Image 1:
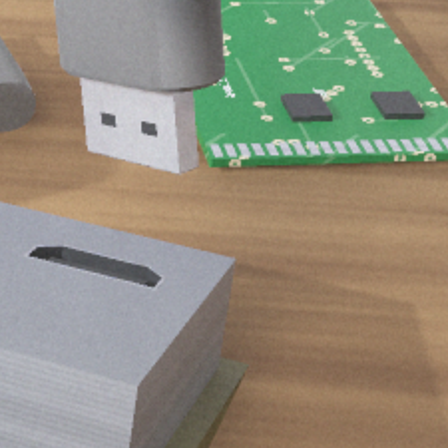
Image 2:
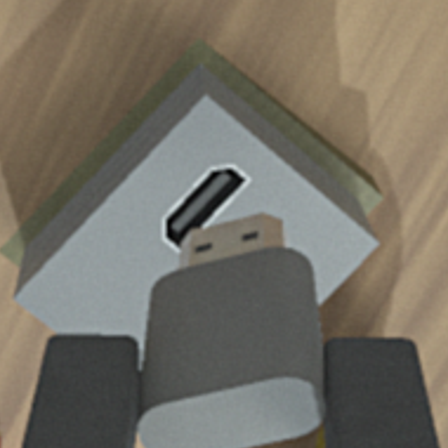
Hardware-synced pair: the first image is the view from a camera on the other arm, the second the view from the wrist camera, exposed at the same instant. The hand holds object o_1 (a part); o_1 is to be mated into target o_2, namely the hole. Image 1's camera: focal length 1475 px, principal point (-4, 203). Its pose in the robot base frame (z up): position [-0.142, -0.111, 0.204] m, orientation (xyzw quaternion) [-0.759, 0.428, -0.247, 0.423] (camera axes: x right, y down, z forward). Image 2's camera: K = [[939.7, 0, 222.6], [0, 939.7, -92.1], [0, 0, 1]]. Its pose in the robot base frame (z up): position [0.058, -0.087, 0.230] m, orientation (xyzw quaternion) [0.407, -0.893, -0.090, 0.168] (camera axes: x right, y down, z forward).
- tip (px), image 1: (147, 157)
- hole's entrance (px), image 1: (97, 264)
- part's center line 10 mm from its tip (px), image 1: (139, 65)
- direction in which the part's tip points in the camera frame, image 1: [0.11, 0.94, 0.33]
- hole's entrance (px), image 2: (201, 204)
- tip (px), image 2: (231, 233)
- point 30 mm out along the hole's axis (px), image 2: (217, 331)
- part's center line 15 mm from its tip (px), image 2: (231, 320)
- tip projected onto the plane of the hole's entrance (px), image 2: (223, 186)
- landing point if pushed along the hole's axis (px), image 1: (131, 274)

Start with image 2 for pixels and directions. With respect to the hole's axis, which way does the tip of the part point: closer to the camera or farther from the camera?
closer

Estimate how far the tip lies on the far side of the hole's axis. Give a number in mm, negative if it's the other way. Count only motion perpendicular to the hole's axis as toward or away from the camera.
-2.2

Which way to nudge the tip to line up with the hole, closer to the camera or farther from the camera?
farther

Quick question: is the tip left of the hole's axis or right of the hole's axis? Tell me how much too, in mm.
3.6 mm right

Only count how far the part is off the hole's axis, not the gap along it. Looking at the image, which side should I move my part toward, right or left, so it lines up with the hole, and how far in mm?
Left, 3.6 mm

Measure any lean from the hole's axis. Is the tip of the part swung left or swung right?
It's swung right.

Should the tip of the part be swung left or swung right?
It should be swung left.

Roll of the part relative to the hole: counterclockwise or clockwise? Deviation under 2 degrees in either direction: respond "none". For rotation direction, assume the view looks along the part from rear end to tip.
clockwise

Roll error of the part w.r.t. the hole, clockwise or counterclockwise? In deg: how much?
29 degrees clockwise

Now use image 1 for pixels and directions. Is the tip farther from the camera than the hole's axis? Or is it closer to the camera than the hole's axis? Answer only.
closer

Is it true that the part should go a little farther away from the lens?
Yes
